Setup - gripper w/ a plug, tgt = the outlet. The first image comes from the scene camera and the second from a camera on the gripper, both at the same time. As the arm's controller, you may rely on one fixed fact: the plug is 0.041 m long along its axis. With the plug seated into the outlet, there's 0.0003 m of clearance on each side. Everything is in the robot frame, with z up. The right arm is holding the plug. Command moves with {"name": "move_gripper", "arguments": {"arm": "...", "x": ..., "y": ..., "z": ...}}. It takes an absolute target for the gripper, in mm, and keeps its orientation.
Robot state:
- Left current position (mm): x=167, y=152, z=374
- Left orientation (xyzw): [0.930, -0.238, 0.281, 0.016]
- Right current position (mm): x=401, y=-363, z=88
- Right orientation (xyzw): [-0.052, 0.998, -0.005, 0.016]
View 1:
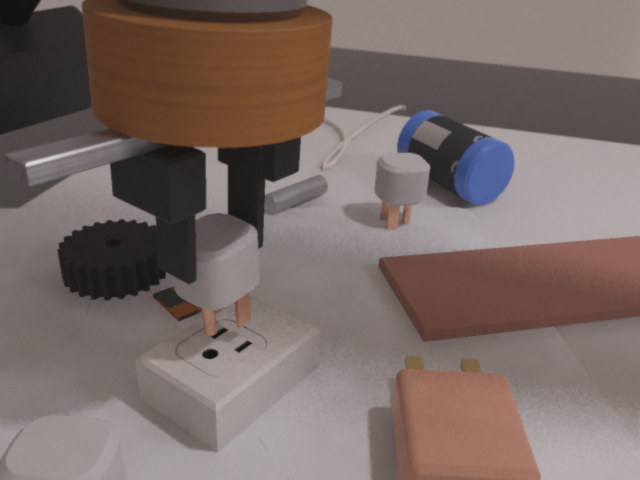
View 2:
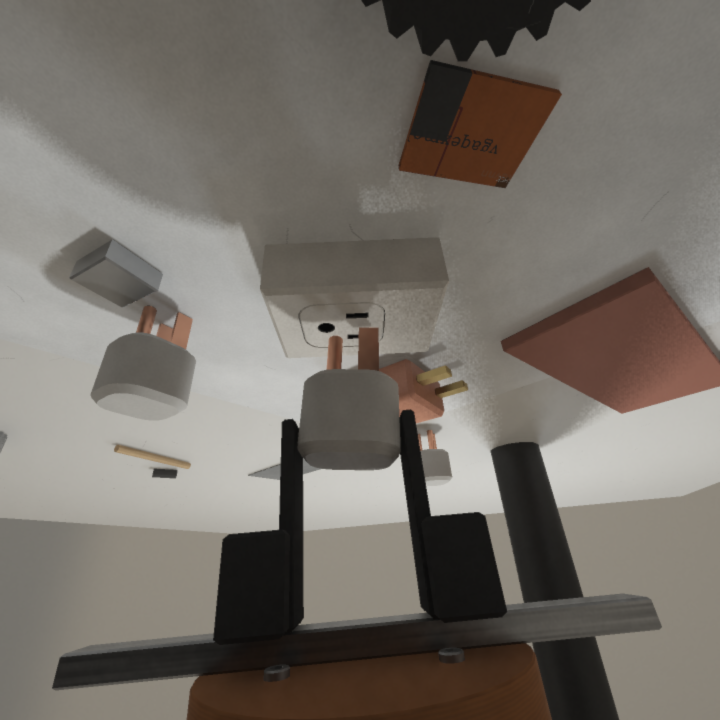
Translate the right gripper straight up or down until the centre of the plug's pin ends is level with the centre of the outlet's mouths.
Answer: {"name": "move_gripper", "arguments": {"arm": "right", "x": 401, "y": -363, "z": 81}}
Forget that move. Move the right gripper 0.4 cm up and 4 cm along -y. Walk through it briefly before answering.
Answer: Now at x=401, y=-363, z=88
Move by x=0, y=-40, z=4
x: 401 + 0 = 401
y: -363 - 40 = -403
z: 88 + 4 = 92
Answer: {"name": "move_gripper", "arguments": {"arm": "right", "x": 401, "y": -403, "z": 92}}
